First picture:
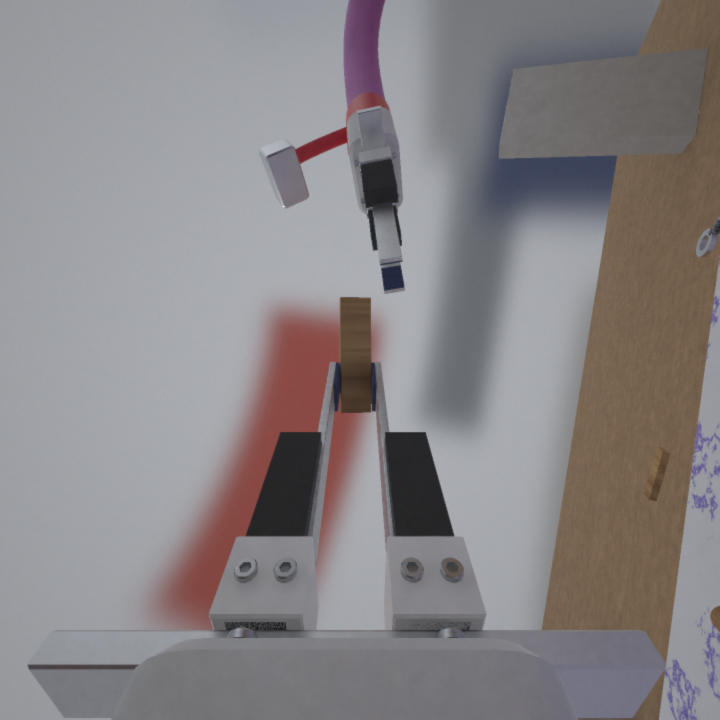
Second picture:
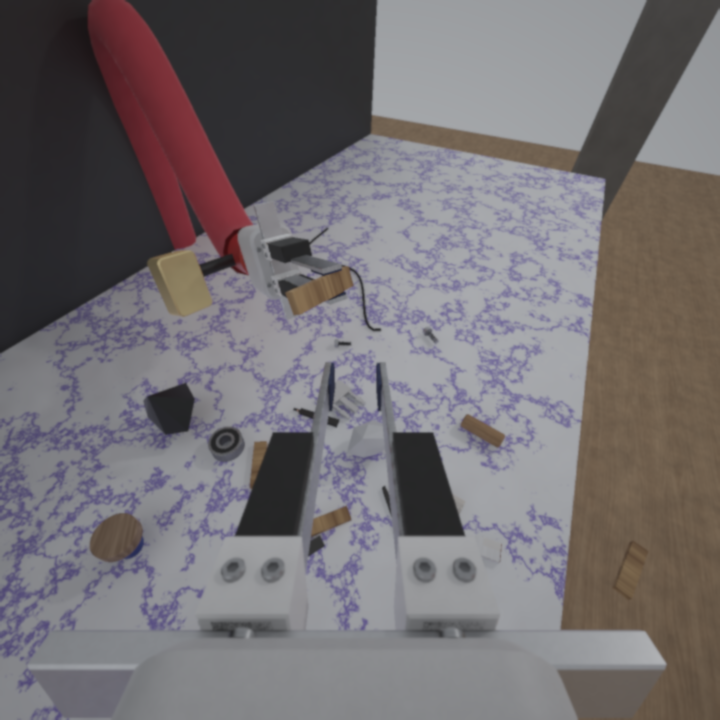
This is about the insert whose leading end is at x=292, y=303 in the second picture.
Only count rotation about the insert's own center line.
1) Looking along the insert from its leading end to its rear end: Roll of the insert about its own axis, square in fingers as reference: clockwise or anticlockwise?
anticlockwise
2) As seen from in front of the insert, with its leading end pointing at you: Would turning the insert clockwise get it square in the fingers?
yes
